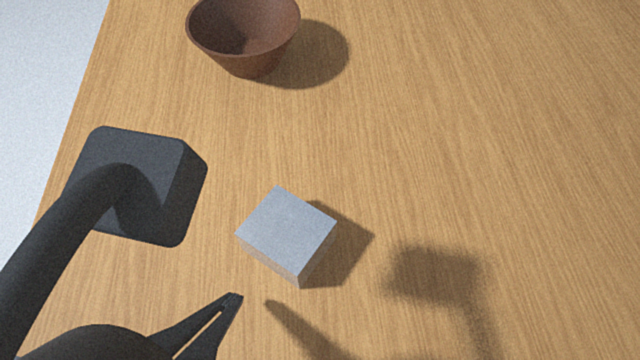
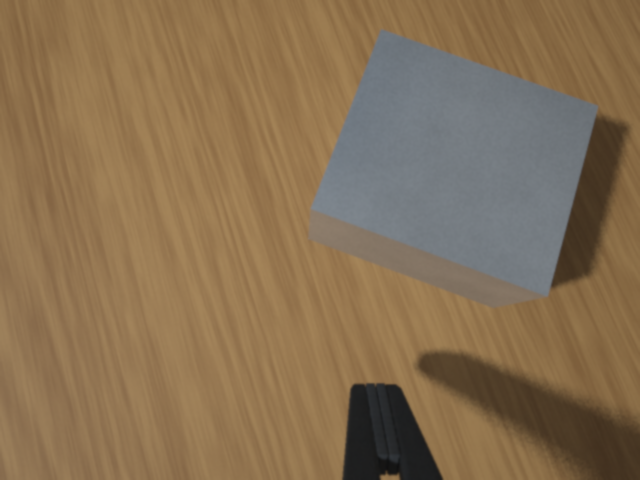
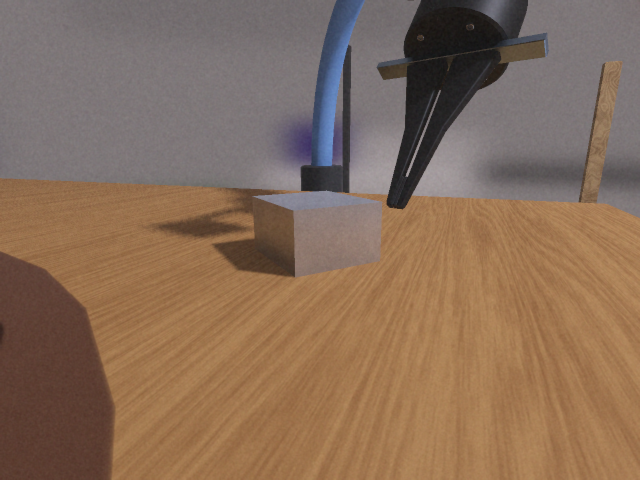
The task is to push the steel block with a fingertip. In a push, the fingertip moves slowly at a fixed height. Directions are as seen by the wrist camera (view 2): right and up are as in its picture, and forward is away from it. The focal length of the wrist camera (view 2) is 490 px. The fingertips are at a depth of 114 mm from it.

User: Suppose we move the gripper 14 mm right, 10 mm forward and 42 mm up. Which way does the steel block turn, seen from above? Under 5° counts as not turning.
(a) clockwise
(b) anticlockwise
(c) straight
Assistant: c

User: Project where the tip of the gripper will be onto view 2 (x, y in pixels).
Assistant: (427, 212)
